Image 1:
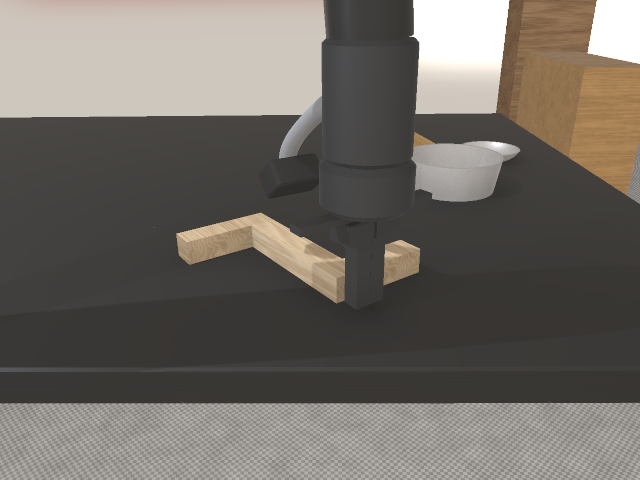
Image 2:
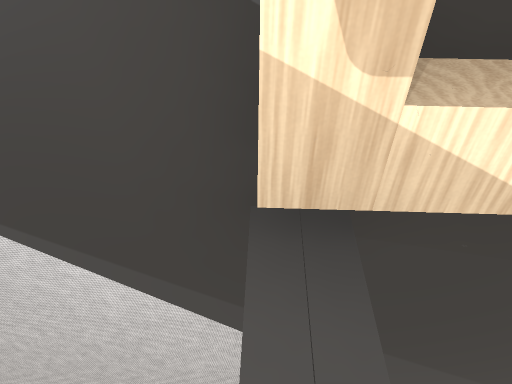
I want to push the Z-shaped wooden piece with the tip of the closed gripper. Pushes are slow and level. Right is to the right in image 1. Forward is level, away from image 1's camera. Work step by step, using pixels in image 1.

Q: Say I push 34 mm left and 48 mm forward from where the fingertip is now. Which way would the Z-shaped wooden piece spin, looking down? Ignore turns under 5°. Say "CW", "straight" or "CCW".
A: Center of mass: (294, 252)
Path: (363, 301) to (319, 273)
Looking along the push, its line passes 1 mm left of the center of mass.
That leaves almost no lever to turn it.
Answer: straight
